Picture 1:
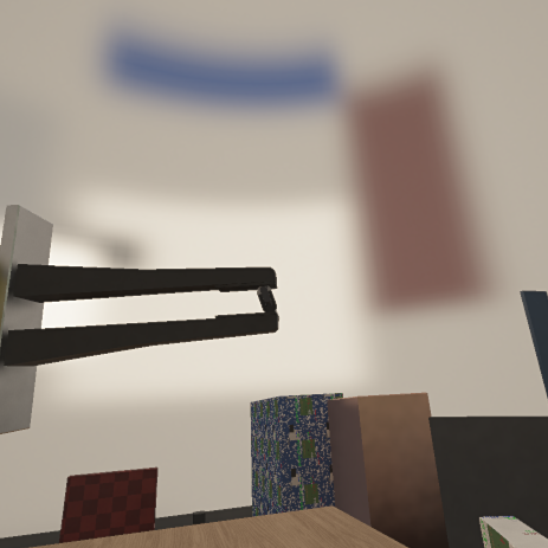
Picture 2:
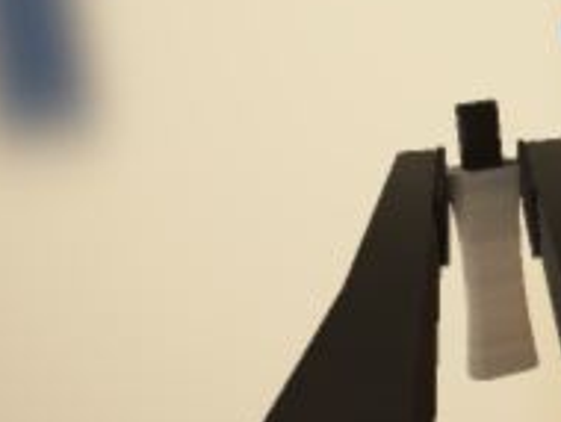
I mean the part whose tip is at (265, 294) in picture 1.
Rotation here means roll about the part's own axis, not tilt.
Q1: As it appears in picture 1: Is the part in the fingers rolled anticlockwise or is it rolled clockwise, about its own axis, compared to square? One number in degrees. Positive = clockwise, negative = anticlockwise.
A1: -18
